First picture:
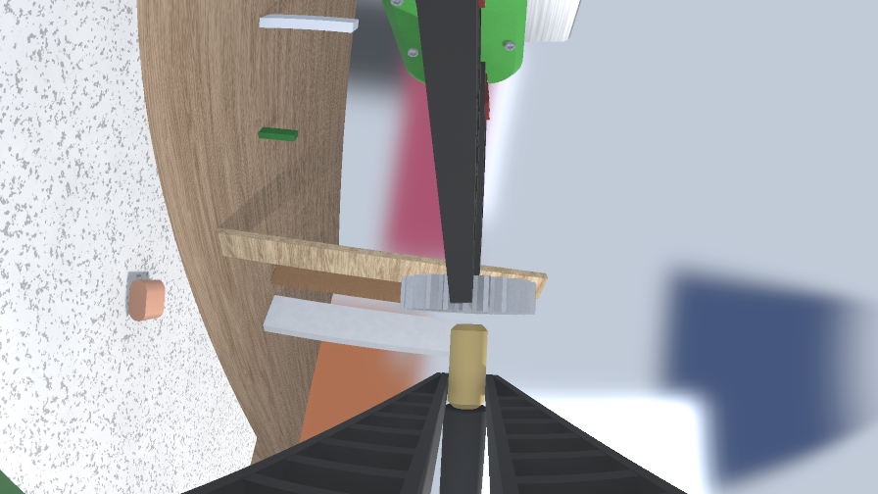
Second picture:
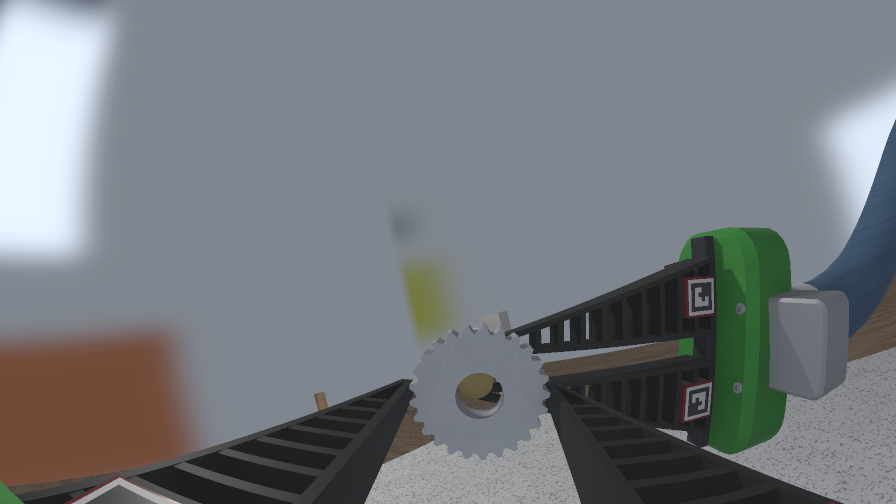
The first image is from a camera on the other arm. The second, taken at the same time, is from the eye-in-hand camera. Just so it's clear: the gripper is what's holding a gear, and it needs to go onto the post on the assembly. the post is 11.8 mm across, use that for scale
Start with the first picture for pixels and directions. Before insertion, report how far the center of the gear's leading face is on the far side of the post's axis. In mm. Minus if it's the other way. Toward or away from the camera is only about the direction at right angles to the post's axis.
-1.3
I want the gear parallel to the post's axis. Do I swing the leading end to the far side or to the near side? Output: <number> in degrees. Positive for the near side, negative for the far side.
-1
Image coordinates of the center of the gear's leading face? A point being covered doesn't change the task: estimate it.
(467, 312)
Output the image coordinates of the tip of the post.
(469, 324)
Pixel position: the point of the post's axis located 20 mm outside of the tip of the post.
(471, 261)
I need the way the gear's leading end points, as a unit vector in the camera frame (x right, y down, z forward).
[-0.05, 0.98, -0.18]
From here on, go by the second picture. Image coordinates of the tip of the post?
(475, 383)
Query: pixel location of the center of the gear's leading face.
(479, 388)
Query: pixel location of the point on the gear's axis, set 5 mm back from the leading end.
(479, 392)
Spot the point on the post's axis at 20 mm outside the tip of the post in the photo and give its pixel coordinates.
(475, 400)
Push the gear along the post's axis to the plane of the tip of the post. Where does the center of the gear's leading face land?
(479, 385)
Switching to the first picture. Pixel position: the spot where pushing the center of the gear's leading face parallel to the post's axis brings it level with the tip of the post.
(466, 324)
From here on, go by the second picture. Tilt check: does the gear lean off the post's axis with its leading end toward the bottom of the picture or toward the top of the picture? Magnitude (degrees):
0°
